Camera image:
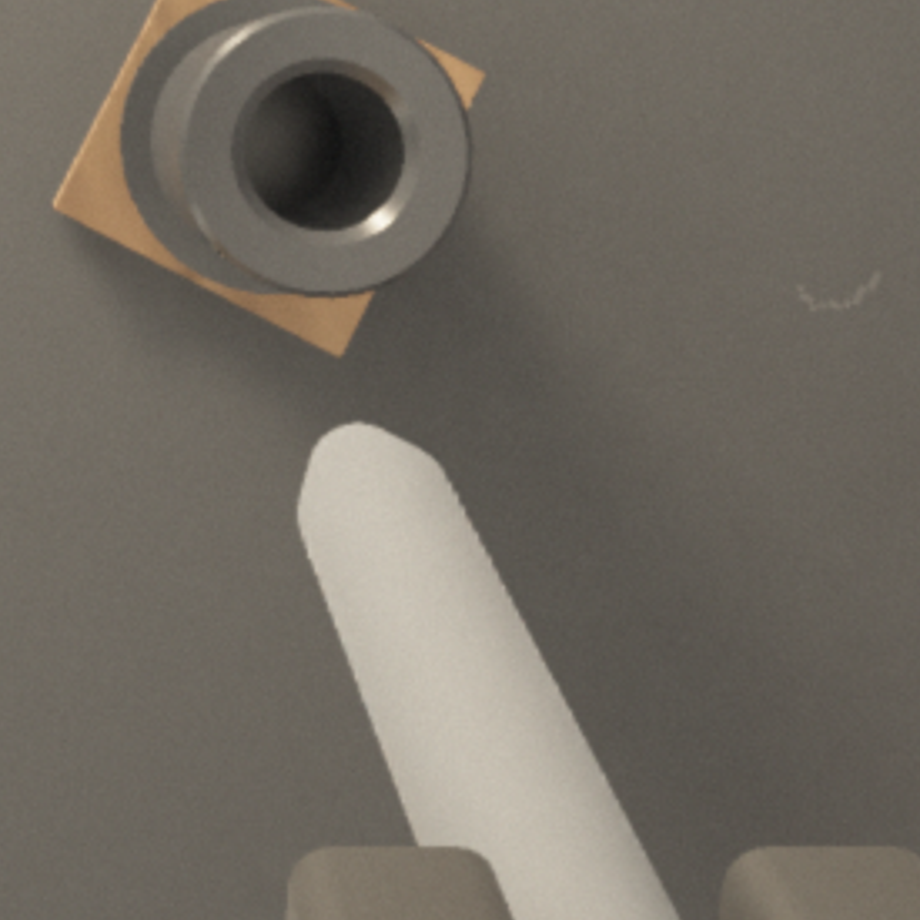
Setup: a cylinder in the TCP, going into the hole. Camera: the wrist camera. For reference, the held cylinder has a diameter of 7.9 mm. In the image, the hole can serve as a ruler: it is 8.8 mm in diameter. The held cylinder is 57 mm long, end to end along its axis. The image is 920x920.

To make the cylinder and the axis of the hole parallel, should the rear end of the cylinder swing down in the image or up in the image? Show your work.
Leading end at (355, 465)
30 mm back along its center line: (516, 824)
If it were straight, that would be at (471, 592)
The difference has a component of 241.9 px down in the image
At about 25.8 px/mm, that's 241.9 / 25.8 = 9.4 mm
Its rear end leans asin(9.4 / 30) = 18° that way, so its leading end points up in the image
Answer: up
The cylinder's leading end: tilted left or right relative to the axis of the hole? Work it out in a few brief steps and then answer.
Leading end at (355, 465)
30 mm back along its center line: (516, 824)
If it were straight, that would be at (471, 592)
The difference has a component of 49.8 px right
At about 25.73 px/mm, that's 49.8 / 25.73 = 1.9 mm
Its rear end leans asin(1.9 / 30) = 4° that way, so its leading end points left
Answer: left
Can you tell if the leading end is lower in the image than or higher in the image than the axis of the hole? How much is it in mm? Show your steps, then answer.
Leading end at (355, 465), hole at (325, 151)
Gap along the axis ≈ 3.3 mm
Pushed straight in, it lands at (346, 455)
Its miss has a component of 303.7 px down in the image
Scale that way ≈ 18.52 px/mm
Offset = 303.7 / 18.52 = 16.4 mm
Answer: lower, 16.4 mm
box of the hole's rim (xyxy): [245, 72, 406, 232]
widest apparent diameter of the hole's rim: 163 px
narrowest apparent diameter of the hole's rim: 159 px
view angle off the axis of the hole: 8°
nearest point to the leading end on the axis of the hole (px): (334, 153)
